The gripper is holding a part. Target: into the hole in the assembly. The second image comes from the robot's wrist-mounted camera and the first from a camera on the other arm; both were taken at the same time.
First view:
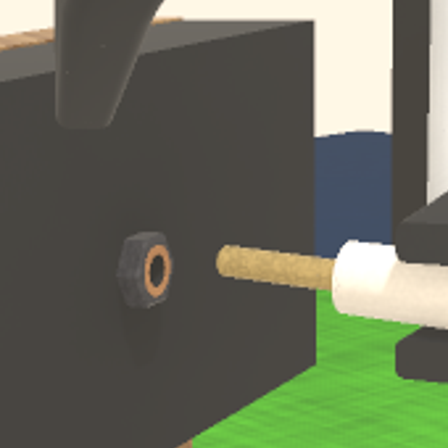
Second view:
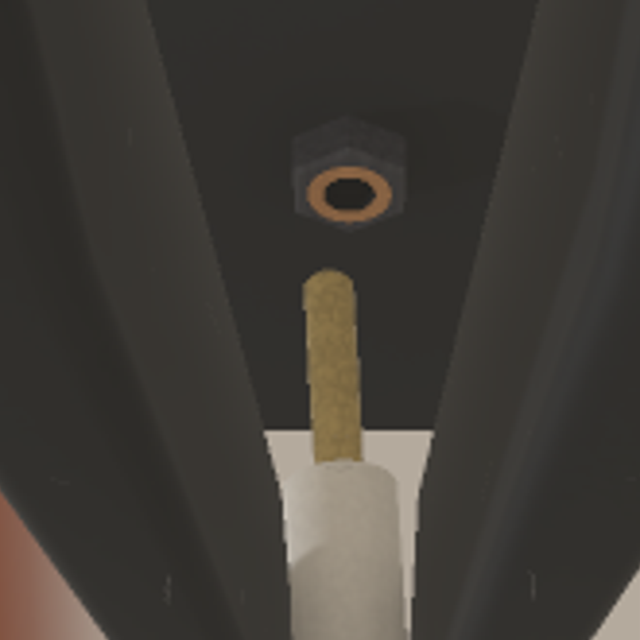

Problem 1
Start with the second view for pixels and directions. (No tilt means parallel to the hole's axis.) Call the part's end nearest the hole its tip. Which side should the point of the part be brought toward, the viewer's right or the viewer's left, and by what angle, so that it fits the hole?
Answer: The viewer's right, 2.4°
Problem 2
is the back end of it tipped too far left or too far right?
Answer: right
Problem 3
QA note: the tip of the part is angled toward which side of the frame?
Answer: Left
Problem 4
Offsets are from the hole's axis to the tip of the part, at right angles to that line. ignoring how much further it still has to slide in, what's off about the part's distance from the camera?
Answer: it's too close
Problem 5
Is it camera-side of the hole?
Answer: Yes.
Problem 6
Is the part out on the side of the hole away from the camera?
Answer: No
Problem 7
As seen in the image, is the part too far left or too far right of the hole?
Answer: Too far left
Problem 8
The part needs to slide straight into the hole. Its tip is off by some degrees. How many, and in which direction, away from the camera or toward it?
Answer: 1.9 degrees, toward the camera.
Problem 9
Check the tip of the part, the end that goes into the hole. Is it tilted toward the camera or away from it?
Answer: Toward the camera
